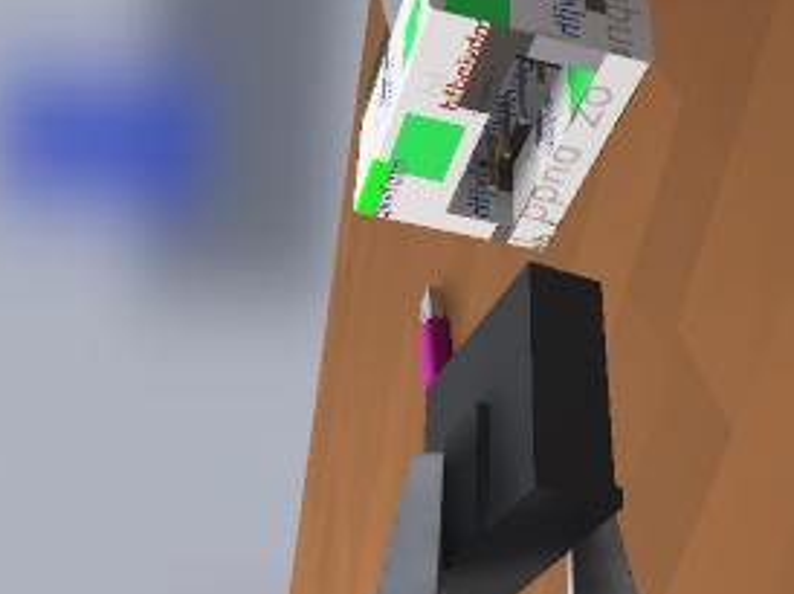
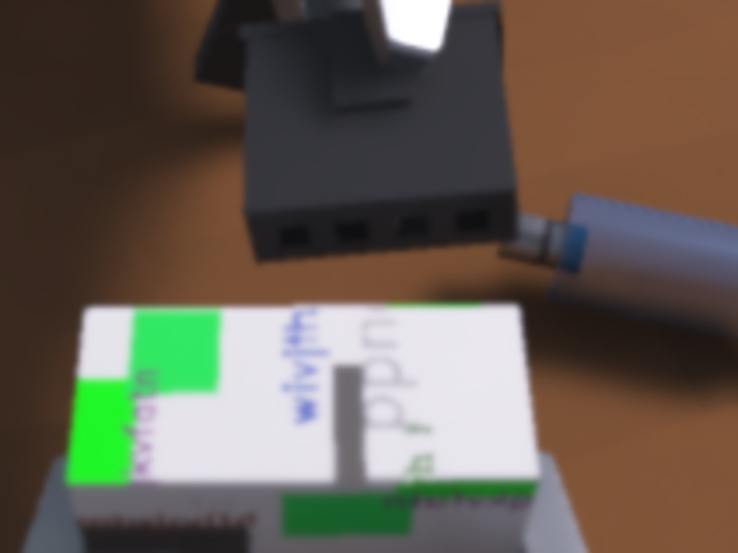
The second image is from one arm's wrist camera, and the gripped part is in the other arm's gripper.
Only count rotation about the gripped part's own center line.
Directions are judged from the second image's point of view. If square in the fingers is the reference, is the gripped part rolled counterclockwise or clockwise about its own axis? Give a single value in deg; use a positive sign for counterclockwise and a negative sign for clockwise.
26
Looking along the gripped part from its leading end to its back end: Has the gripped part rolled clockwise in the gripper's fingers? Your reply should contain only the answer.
No
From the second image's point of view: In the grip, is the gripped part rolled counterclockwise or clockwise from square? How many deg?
Counterclockwise, 26°
